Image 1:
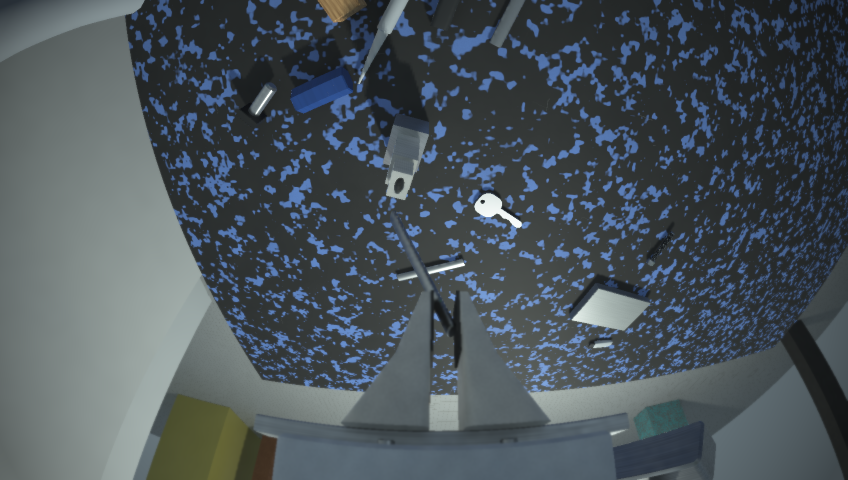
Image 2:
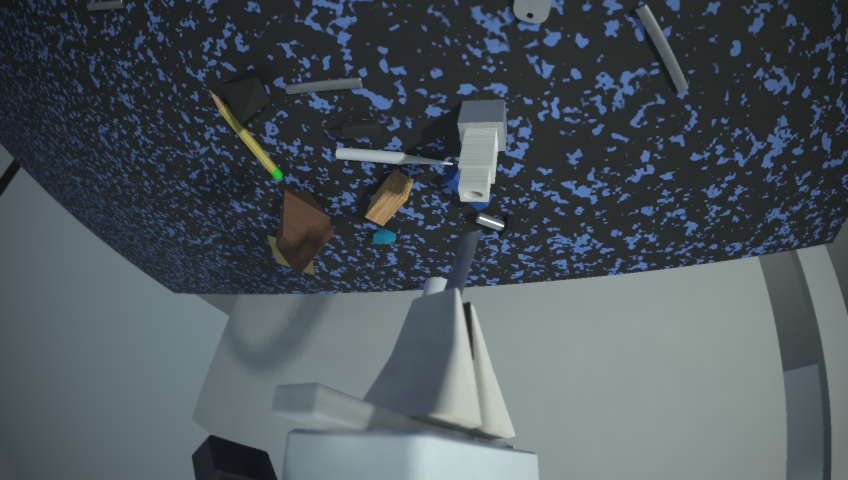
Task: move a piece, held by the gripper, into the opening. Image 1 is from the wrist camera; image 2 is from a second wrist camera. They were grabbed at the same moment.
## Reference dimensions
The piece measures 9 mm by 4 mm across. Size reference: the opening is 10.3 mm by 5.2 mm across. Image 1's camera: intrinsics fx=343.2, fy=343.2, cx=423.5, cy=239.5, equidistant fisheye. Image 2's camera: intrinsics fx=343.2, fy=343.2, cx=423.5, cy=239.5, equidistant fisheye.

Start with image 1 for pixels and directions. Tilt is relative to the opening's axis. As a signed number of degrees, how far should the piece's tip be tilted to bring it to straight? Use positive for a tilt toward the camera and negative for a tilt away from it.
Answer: -3°

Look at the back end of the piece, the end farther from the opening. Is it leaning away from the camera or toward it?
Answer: Away

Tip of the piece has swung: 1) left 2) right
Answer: 1

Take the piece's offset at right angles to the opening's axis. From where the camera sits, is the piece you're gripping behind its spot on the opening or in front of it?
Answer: Behind

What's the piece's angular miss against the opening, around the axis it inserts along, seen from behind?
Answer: 17 degrees counterclockwise

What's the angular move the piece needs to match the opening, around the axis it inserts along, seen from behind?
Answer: 17 degrees clockwise
